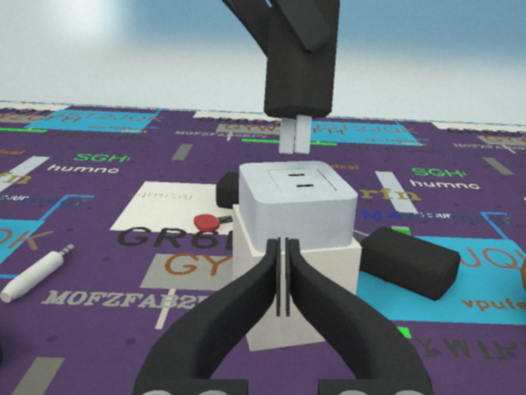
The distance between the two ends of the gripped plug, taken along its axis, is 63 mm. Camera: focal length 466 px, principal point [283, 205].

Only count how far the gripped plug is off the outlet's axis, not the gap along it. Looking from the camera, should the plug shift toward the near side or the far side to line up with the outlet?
Near side

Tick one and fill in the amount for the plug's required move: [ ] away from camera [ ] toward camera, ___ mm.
Toward camera, 2.1 mm

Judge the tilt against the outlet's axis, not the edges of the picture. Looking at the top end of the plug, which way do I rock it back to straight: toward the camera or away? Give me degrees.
Toward the camera, 21°

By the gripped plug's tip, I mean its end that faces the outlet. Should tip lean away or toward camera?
away

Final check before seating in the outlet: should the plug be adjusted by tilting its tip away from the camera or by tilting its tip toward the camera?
It should be adjusted by tilting its tip 21° away from the camera.

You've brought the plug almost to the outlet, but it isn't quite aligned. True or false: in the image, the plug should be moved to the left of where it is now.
False
